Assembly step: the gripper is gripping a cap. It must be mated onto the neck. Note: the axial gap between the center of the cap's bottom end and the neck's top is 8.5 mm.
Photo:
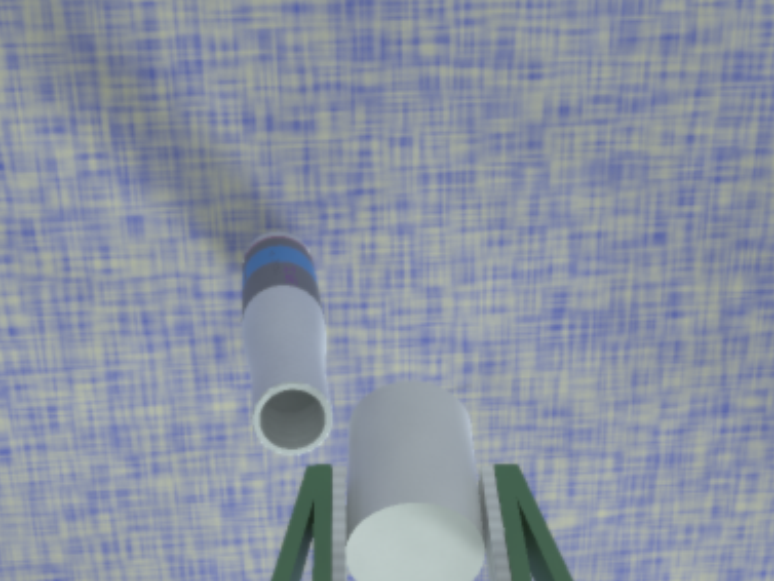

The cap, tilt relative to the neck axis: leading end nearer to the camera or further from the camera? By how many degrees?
12° nearer

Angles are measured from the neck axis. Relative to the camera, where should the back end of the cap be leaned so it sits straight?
Toward the camera

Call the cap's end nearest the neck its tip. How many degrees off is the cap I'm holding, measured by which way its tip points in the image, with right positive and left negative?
8°

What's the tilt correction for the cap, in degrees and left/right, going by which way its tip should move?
8° left

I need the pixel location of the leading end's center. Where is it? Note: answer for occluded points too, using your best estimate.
(409, 429)

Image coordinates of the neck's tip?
(292, 419)

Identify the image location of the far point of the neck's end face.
(300, 455)

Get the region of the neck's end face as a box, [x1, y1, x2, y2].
[252, 382, 332, 455]

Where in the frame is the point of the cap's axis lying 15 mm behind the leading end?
(412, 494)

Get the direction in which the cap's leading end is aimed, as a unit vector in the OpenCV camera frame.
[0.00, -0.60, 0.80]

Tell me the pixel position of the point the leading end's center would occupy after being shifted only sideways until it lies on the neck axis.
(294, 443)

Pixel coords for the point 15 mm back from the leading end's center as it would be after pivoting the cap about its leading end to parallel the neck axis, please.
(423, 474)

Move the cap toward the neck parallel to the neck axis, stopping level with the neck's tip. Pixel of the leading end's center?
(402, 406)

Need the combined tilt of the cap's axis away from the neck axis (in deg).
14
